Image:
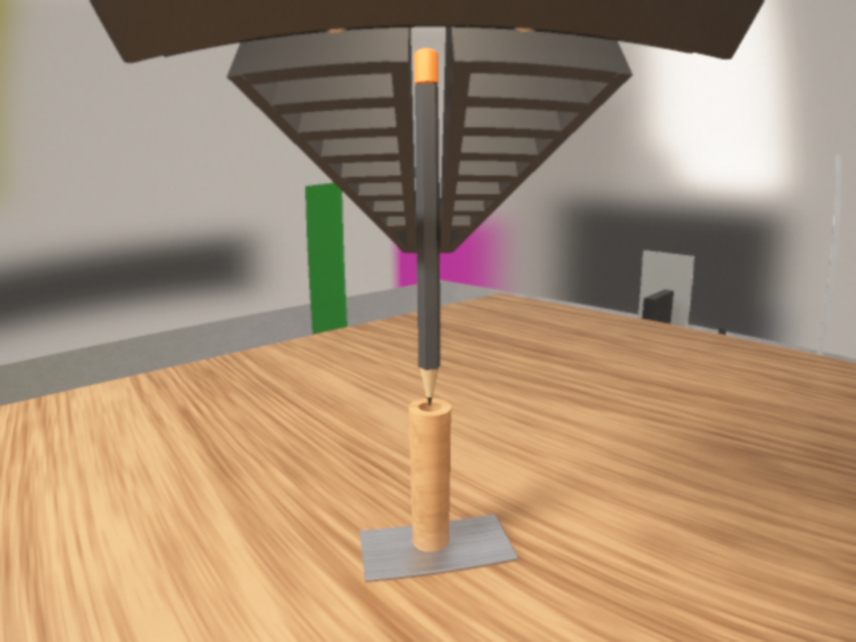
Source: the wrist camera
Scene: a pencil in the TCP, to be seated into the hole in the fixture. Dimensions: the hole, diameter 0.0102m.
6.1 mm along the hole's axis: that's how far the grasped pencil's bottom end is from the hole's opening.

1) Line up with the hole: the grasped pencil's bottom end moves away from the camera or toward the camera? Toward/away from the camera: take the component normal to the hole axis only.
away

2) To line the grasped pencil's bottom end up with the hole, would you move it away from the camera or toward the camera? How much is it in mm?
away, 12 mm

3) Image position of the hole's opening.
(430, 406)

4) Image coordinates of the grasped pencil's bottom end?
(429, 405)

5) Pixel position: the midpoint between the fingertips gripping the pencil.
(428, 242)

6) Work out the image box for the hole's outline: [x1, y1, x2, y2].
[418, 401, 441, 411]

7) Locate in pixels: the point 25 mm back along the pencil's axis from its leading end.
(429, 346)

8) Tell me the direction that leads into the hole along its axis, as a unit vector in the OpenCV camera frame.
[0.01, 0.97, 0.24]

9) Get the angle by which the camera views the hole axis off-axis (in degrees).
65 degrees

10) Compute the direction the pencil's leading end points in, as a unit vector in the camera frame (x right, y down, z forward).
[0.01, 0.97, 0.24]

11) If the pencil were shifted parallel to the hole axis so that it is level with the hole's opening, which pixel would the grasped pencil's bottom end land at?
(429, 418)
